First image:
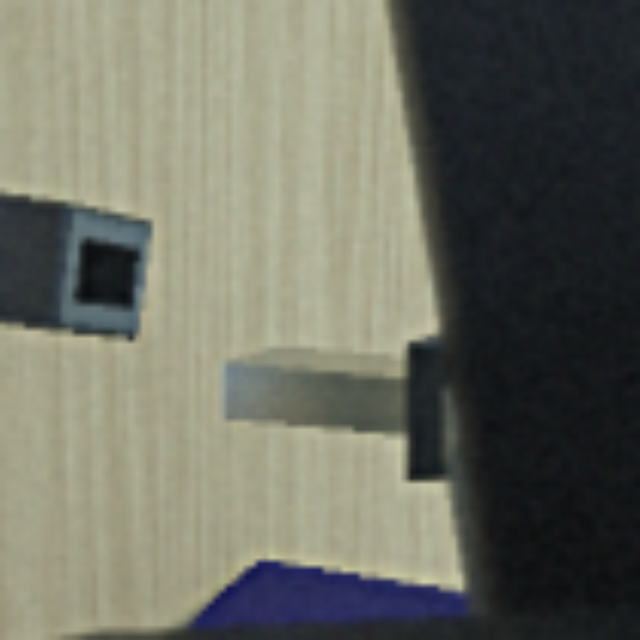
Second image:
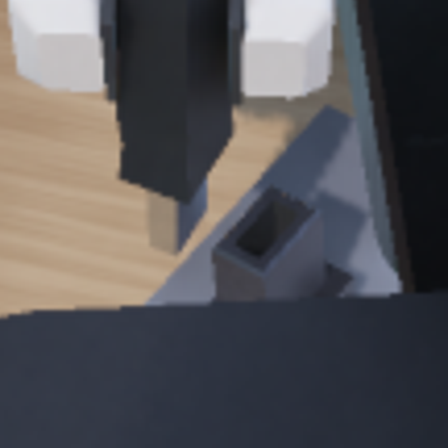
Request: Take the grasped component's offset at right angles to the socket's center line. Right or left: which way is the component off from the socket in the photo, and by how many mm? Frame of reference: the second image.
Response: Left, 8 mm
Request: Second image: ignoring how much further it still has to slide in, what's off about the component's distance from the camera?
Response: it's too close
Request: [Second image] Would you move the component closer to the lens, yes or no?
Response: No
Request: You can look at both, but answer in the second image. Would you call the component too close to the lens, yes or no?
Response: Yes
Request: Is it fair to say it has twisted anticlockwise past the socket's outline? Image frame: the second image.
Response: Yes
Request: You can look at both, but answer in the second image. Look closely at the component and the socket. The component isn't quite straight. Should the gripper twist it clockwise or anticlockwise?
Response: clockwise
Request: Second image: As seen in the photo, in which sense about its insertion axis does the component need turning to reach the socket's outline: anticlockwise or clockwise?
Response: clockwise
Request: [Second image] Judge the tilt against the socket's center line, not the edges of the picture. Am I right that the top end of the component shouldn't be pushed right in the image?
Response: Yes
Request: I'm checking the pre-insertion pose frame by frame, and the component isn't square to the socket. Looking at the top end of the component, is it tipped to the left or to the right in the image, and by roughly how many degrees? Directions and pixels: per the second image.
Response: To the right, about 4°
